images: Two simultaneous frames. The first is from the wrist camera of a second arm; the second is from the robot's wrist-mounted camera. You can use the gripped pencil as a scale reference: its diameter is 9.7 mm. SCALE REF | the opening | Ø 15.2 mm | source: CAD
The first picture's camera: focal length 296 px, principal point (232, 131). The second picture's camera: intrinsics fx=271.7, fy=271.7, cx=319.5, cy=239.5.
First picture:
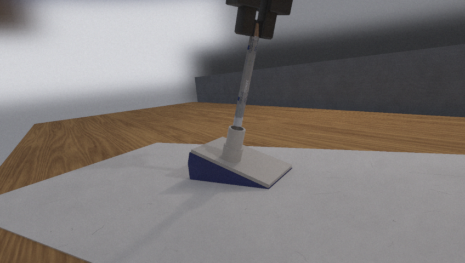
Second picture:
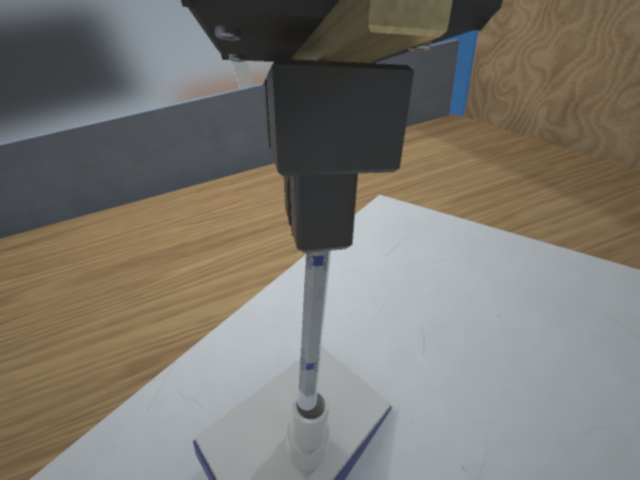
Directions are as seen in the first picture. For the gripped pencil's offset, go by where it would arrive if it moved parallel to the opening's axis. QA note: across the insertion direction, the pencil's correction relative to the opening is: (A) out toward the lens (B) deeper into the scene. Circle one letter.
A
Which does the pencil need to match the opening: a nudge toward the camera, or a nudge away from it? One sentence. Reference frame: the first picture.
It needs a nudge toward the camera.
